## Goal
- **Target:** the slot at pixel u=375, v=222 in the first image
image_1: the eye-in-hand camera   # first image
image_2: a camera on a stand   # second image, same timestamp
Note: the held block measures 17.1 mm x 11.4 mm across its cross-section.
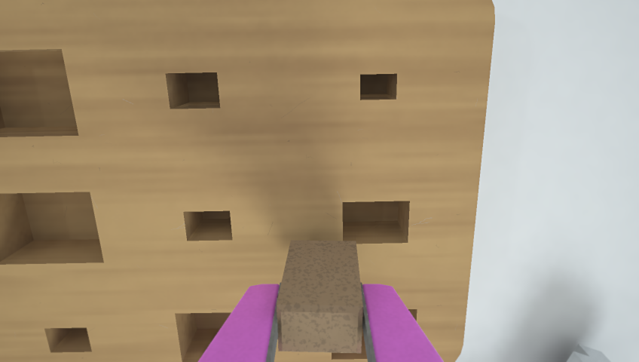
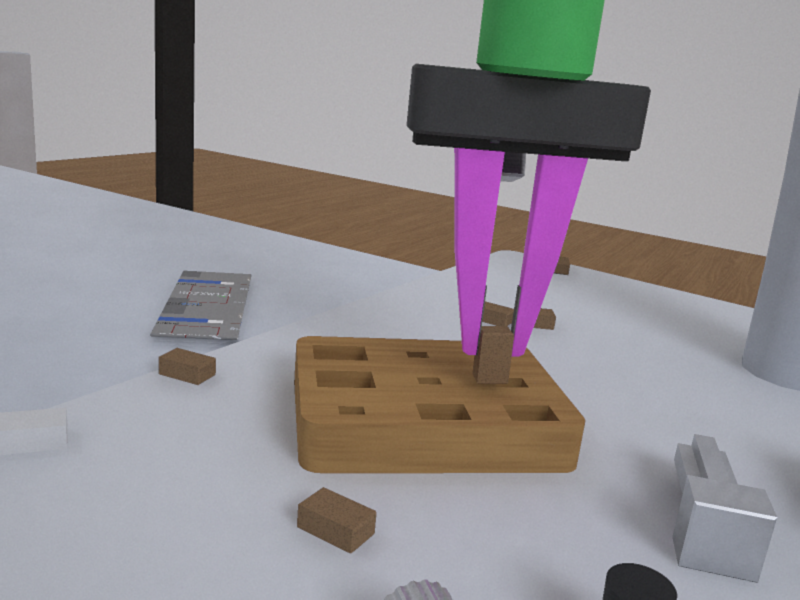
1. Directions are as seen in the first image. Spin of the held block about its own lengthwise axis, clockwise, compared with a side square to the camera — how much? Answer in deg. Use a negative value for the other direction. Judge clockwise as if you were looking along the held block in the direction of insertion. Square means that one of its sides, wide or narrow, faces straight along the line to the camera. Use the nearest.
-3

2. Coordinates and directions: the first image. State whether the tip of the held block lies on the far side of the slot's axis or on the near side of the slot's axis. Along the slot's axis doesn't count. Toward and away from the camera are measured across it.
far side

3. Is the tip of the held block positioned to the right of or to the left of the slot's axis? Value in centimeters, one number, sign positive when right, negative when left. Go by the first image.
-1.6

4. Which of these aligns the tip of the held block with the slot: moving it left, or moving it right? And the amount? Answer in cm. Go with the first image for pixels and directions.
right, 1.6 cm

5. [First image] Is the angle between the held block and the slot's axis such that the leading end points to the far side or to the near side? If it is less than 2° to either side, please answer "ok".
ok

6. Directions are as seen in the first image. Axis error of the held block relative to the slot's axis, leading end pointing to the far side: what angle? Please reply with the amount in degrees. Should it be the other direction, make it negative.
-1

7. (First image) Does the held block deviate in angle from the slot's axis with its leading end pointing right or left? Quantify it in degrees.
right, 2°

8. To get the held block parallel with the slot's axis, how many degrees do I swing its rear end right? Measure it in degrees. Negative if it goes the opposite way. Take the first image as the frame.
2

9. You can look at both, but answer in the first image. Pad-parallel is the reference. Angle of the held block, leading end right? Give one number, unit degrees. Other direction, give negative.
2
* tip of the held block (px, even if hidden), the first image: (323, 258)
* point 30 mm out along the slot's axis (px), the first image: (394, 280)
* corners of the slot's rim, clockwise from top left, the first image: (342, 202), (409, 200), (407, 242), (342, 244)
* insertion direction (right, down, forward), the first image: [0.00, -0.29, 0.96]
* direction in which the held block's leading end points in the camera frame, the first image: [0.03, -0.32, 0.95]
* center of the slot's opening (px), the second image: (510, 382)
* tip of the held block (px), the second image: (489, 380)
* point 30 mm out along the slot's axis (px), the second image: (517, 332)
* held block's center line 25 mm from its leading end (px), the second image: (494, 337)
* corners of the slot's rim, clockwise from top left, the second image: (491, 377), (522, 378), (529, 387), (497, 387)
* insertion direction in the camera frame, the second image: [-0.09, 0.95, 0.31]
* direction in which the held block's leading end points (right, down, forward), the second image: [-0.07, 0.94, 0.34]
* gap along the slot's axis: 0.5 cm
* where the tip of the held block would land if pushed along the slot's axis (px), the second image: (488, 388)
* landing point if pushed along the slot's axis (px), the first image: (323, 249)

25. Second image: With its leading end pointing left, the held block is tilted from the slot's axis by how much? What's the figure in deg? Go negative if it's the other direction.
-1
